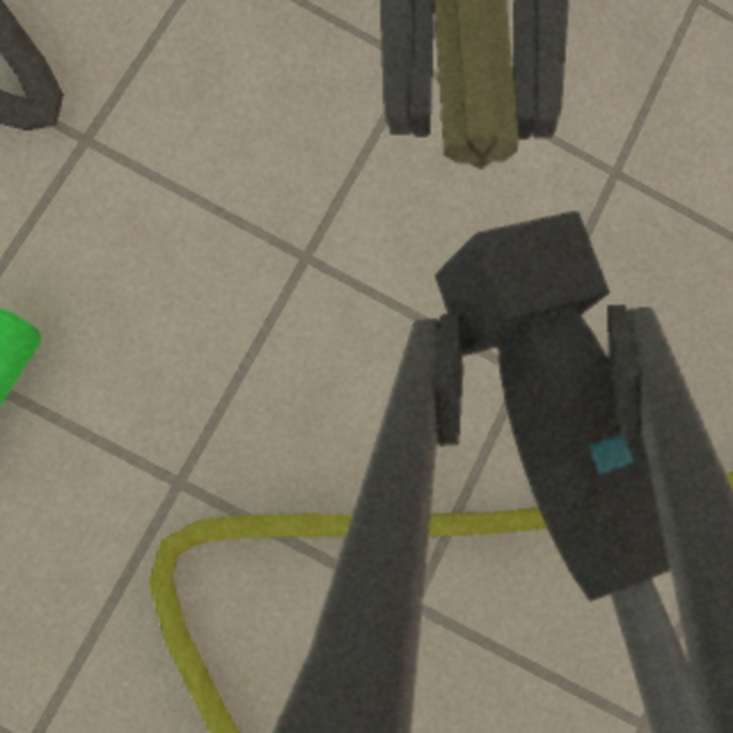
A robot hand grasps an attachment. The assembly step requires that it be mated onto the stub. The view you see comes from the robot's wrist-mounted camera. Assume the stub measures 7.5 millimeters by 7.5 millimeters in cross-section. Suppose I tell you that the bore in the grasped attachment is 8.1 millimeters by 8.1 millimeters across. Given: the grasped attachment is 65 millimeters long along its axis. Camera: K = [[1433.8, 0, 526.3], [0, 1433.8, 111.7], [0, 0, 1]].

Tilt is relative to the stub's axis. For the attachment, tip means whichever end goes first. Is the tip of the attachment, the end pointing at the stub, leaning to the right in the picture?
No
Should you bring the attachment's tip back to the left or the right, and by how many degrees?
The right, 15°
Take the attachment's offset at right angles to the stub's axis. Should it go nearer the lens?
Yes
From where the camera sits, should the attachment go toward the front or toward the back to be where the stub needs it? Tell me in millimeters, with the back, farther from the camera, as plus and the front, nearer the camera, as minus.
-6.2 mm
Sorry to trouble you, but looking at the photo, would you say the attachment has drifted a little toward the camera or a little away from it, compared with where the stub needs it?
away
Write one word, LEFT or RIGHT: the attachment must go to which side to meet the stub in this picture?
LEFT
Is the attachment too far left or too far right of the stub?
right
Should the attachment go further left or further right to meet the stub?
left
